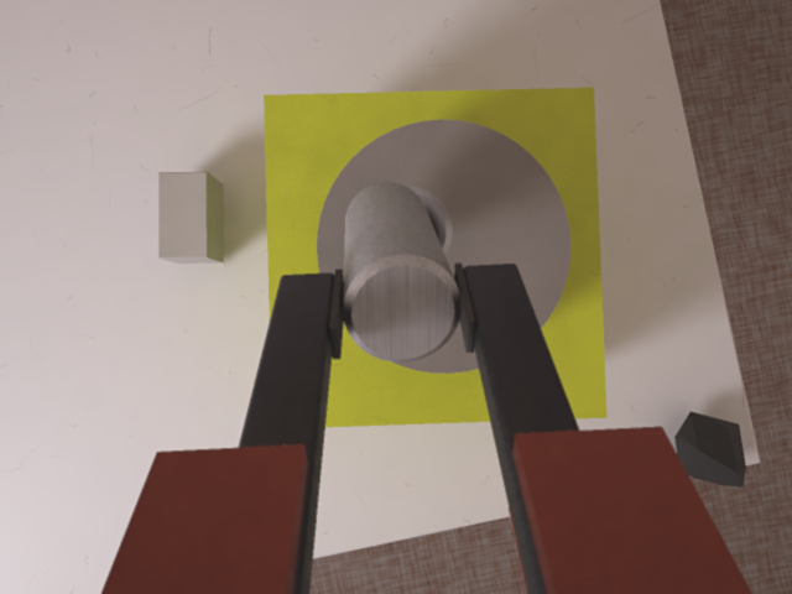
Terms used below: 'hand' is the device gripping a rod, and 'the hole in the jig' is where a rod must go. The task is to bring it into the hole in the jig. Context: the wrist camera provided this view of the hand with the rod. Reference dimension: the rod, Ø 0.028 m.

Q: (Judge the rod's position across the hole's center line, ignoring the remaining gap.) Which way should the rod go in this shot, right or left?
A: It should go right.

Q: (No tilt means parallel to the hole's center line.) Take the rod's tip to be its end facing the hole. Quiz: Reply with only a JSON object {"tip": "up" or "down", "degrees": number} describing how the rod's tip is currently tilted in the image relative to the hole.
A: {"tip": "up", "degrees": 25}

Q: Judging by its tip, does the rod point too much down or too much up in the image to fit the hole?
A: up

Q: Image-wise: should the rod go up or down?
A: Down

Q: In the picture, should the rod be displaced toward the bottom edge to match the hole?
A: Yes

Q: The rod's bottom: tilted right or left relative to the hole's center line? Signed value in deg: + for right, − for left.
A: -3

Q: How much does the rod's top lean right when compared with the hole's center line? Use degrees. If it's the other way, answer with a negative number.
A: +3
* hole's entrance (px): (407, 231)
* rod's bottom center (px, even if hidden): (386, 221)
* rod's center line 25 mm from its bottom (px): (390, 245)
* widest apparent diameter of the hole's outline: 80 px
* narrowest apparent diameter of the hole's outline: 79 px
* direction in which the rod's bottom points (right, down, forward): [-0.07, -0.40, 0.91]
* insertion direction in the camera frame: [-0.02, 0.03, 1.00]

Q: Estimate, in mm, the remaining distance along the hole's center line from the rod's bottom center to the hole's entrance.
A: Unclear from nearly end-on: roughly 4 to 28 mm. A side view would help.
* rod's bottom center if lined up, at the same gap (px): (408, 225)
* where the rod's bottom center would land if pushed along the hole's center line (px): (386, 227)
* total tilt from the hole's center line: 25 deg
